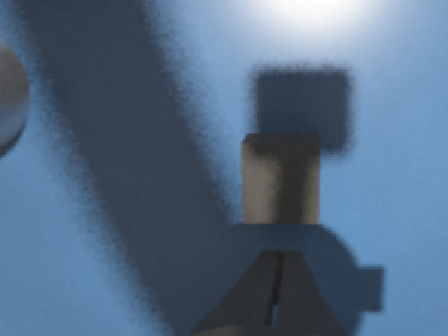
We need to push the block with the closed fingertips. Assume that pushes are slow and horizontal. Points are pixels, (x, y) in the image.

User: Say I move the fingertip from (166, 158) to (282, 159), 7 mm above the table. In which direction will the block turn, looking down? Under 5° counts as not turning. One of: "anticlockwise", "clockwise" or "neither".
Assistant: clockwise
